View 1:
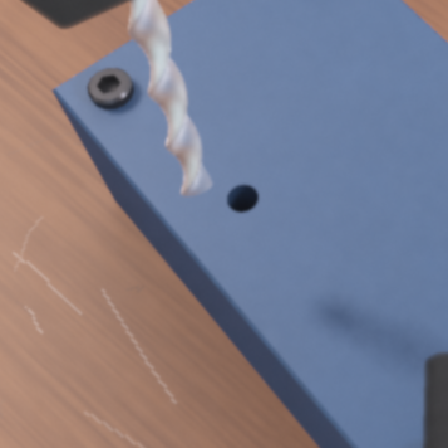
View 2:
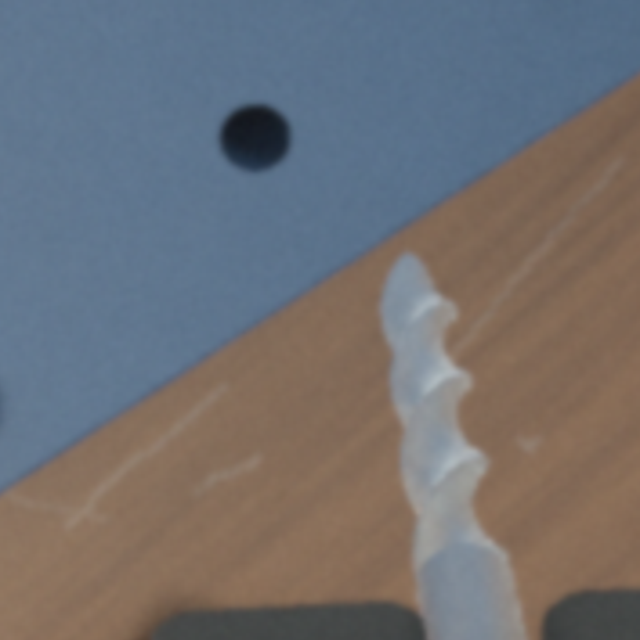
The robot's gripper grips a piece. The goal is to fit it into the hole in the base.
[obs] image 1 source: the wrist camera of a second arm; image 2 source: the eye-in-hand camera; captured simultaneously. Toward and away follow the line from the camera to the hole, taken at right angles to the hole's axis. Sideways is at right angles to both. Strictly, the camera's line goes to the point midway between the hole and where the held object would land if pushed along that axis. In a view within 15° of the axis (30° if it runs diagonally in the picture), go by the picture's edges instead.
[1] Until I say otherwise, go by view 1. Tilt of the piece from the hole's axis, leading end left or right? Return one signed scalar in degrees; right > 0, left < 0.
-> -3
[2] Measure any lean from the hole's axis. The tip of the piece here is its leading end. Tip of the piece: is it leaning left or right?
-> Left.
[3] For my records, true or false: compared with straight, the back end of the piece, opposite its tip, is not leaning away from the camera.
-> False
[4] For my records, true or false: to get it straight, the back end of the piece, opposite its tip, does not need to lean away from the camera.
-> True
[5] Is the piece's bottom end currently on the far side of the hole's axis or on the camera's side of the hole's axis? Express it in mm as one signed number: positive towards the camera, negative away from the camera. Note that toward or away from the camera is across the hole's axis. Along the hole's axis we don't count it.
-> +5.7
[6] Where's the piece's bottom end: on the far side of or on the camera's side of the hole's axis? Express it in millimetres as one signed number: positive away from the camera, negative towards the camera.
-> -5.7
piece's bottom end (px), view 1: (196, 188)
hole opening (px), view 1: (242, 198)
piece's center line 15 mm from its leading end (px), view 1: (170, 100)
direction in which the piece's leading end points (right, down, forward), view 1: [-0.04, 0.53, 0.85]
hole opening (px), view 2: (255, 137)
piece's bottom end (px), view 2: (415, 286)
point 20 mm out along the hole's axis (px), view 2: (275, 288)
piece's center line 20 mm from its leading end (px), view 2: (444, 461)
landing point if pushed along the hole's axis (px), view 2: (386, 176)
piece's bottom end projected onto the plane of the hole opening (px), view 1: (223, 251)
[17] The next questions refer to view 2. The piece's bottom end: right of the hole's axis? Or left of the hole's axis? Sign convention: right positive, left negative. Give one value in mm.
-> +6.1
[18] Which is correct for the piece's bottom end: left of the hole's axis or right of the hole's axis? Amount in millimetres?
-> 6.1 mm right
